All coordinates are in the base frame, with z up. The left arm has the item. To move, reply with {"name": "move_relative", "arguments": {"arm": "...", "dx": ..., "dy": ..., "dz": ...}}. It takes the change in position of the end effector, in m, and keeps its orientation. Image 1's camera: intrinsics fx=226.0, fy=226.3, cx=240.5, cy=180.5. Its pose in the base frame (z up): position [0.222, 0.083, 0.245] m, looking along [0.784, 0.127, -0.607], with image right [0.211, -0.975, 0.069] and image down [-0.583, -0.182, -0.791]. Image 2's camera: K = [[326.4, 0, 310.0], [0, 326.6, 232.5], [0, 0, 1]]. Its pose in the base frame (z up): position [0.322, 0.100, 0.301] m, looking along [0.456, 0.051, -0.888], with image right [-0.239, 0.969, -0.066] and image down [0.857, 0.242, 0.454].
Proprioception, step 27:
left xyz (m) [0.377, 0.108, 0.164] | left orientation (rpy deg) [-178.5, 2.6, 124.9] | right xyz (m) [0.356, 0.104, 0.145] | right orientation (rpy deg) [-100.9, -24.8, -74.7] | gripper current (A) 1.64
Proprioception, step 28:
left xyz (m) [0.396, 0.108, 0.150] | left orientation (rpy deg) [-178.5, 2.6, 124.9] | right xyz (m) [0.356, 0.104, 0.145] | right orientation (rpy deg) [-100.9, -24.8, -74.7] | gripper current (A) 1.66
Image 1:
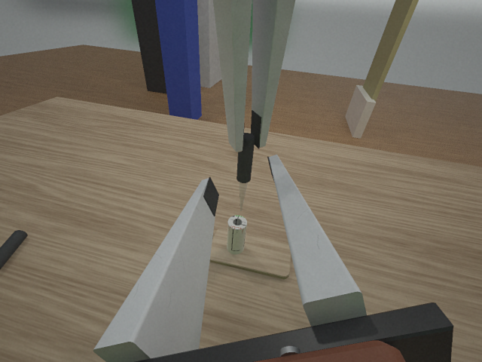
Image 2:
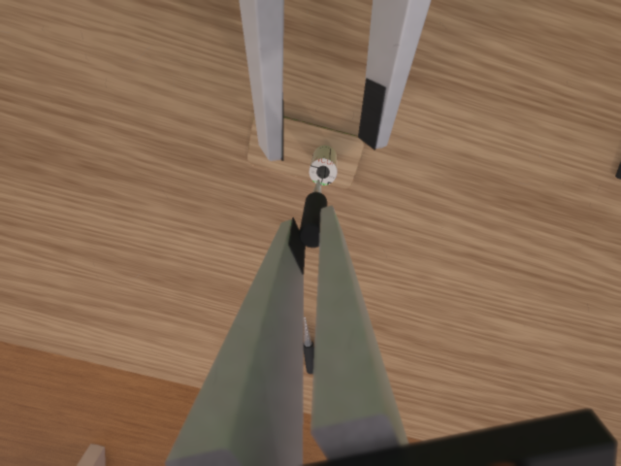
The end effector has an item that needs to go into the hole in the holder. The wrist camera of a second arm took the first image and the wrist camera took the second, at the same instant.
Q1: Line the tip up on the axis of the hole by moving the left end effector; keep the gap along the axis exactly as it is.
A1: {"name": "move_relative", "arguments": {"arm": "left", "dx": -0.002, "dy": 0.002, "dz": 0.000}}
